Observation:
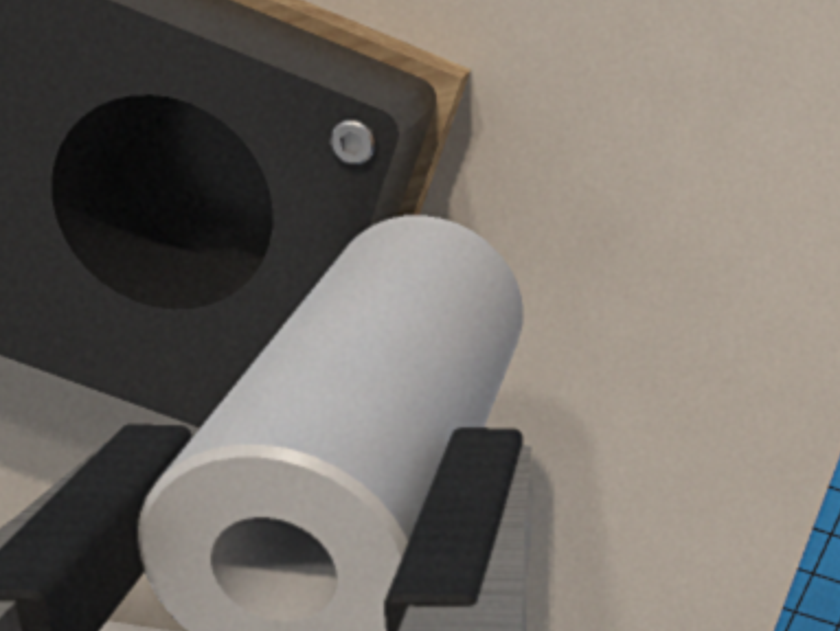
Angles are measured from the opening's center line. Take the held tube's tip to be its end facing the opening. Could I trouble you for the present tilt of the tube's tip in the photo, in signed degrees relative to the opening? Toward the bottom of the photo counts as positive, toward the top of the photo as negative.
-6°
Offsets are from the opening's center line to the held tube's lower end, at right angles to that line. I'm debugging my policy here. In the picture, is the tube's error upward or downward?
Downward
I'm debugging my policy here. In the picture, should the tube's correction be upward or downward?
Upward
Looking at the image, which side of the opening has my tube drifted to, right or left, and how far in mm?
Right, 37 mm
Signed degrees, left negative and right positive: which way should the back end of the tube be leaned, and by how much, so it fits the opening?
+3°
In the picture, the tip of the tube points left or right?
right
